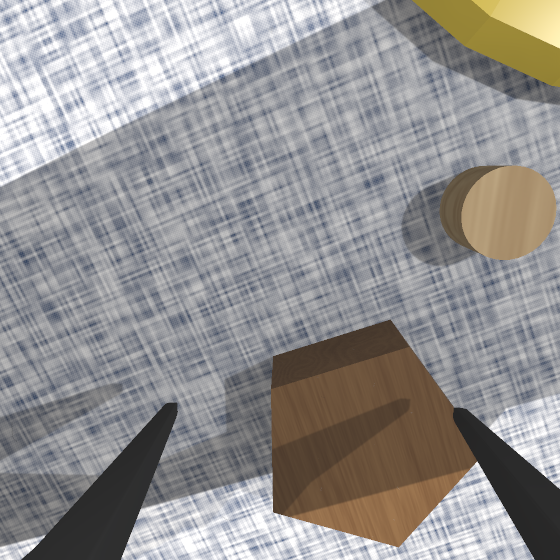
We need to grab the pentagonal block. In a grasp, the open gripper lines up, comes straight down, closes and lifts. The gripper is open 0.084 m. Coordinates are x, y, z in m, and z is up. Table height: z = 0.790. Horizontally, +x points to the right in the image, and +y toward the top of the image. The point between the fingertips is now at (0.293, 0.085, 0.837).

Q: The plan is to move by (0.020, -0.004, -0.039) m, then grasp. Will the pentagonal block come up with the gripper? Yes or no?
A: Yes

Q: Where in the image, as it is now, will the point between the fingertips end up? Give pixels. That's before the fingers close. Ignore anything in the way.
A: (361, 369)

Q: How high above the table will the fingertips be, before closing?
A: 0.008 m

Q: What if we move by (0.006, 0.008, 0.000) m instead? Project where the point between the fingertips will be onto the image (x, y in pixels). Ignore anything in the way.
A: (333, 384)
